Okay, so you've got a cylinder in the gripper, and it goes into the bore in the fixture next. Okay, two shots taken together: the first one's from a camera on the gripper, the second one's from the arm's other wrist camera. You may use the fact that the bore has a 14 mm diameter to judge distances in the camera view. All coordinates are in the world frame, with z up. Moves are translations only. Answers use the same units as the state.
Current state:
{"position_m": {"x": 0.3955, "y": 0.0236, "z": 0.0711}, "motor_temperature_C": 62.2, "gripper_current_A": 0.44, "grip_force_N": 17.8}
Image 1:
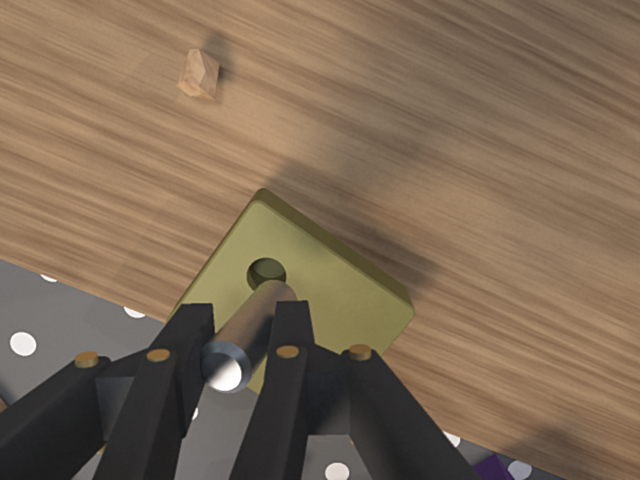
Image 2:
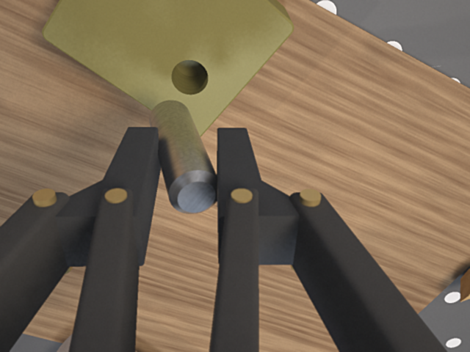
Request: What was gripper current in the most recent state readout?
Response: 0.44 A

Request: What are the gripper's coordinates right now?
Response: {"x": 0.3955, "y": 0.0236, "z": 0.0711}

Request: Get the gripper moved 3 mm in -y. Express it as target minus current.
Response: {"x": 0.0000, "y": -0.0030, "z": 0.0000}
